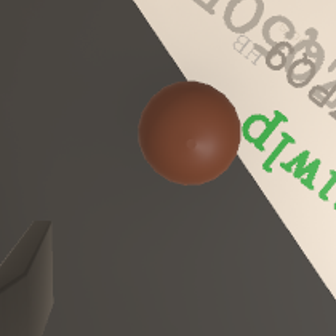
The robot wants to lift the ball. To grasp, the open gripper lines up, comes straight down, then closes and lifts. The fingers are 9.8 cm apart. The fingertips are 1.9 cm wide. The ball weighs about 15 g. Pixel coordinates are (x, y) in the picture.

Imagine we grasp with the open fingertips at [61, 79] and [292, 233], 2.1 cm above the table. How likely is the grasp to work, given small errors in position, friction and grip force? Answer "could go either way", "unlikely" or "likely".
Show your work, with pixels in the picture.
Way in: clear.
The fingers overlap it by 1.5 cm from their tips.
Width at the pads: 3.4 cm
Once gripped, the pads press on it about 10° from head-on.
Weight: about 15 g
Center of mass: [189, 132], 0.9 cm horizontally from the middle of where it's gripped
The pads can hold that.
Answer: likely
